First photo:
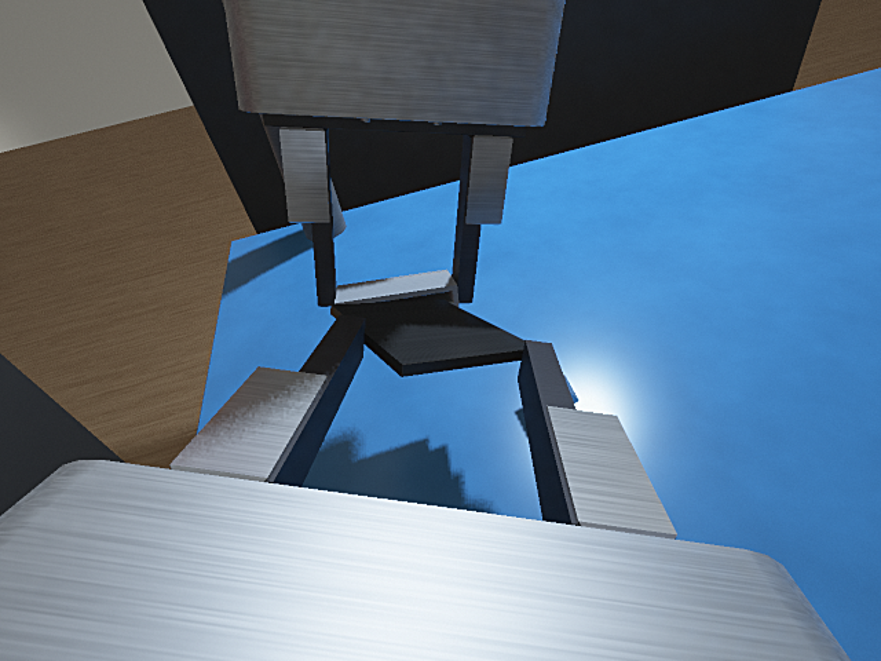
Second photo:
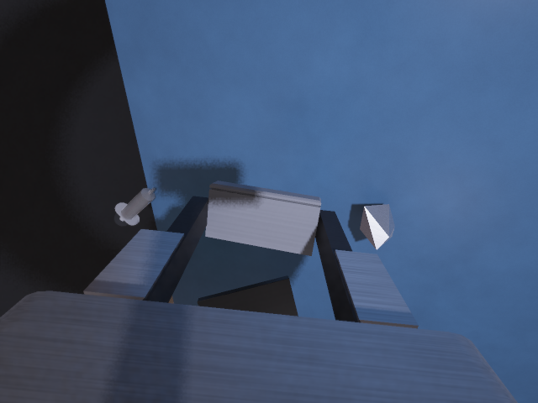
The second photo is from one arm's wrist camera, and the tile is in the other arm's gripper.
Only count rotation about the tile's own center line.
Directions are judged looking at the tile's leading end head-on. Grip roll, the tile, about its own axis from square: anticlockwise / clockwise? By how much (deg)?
clockwise, 2°

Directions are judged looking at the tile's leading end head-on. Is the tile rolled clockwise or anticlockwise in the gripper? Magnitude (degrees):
clockwise, 2°

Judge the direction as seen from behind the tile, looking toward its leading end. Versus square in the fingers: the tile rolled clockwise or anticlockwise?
anticlockwise
